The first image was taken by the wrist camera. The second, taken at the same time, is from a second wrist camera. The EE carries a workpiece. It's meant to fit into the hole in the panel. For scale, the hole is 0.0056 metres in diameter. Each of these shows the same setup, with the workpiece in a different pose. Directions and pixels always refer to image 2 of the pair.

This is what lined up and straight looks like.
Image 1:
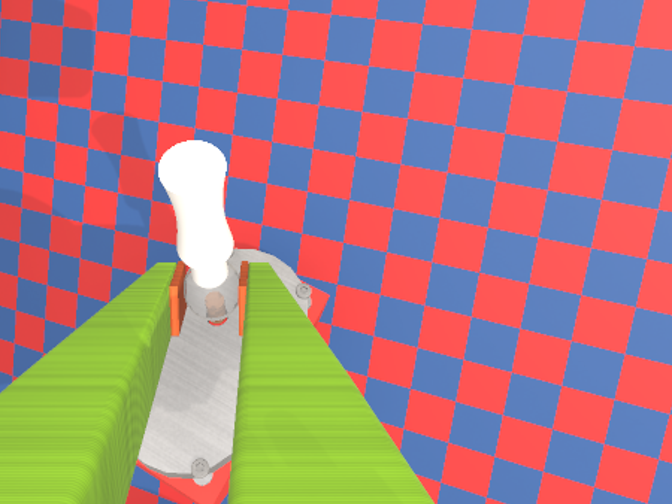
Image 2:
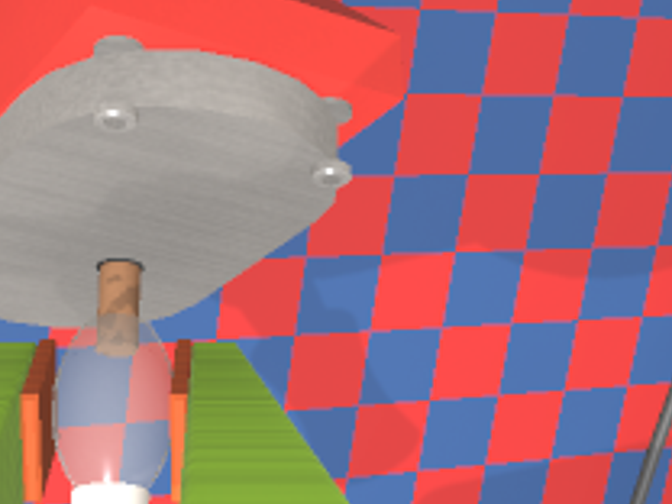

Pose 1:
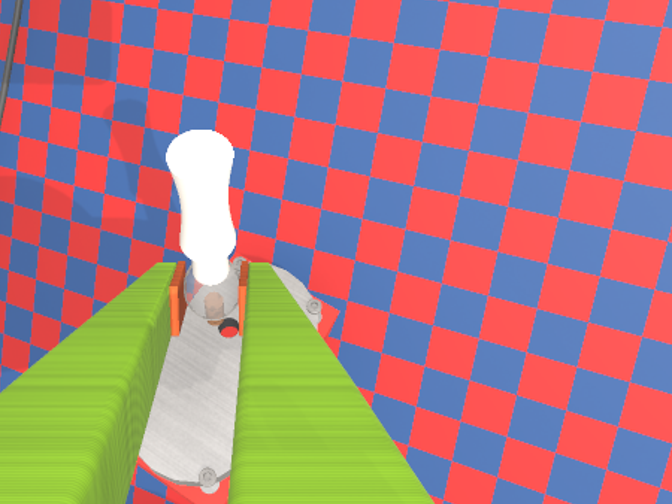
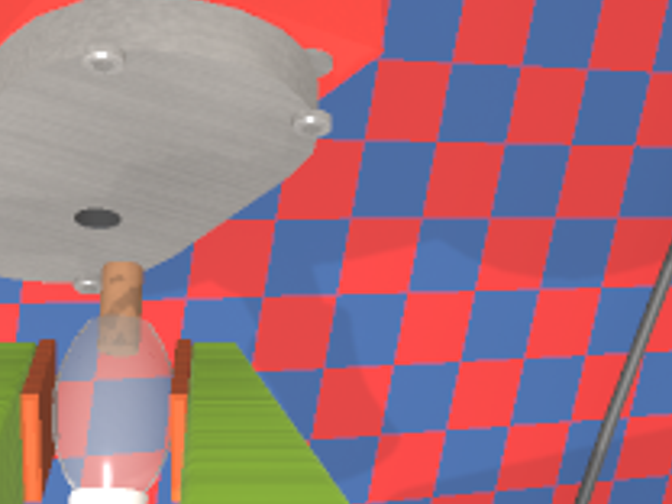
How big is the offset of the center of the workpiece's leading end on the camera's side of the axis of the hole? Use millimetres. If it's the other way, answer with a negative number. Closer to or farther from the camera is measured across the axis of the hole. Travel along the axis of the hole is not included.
-0.1
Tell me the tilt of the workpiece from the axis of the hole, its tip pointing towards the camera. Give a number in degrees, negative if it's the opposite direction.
3
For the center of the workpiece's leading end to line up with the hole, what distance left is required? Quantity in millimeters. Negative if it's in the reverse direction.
3.3
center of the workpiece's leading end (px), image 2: [123, 267]
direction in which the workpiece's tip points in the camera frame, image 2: [0.02, -0.90, 0.43]

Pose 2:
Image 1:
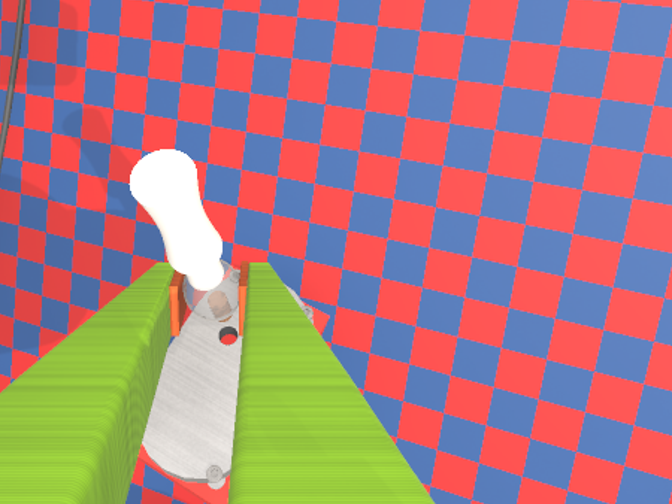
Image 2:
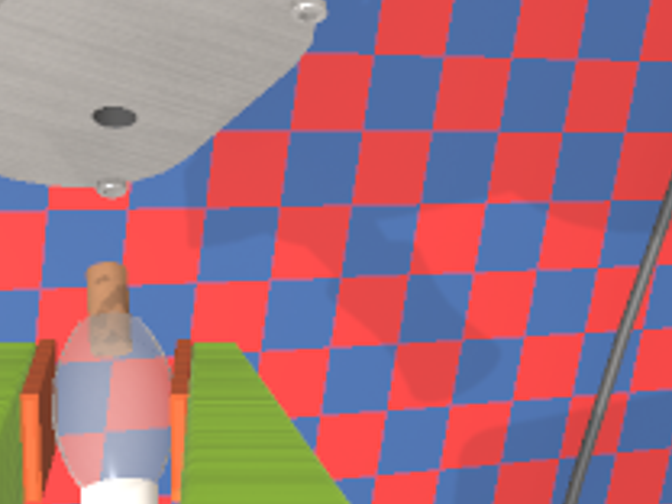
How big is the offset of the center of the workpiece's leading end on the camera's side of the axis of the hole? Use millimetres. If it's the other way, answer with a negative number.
2.2
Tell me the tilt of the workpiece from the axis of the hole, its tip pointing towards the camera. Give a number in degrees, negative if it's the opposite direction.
-3
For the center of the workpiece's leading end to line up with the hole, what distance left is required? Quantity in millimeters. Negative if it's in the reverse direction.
-0.1
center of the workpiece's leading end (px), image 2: [106, 270]
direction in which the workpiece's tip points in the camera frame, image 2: [-0.10, -0.86, 0.50]
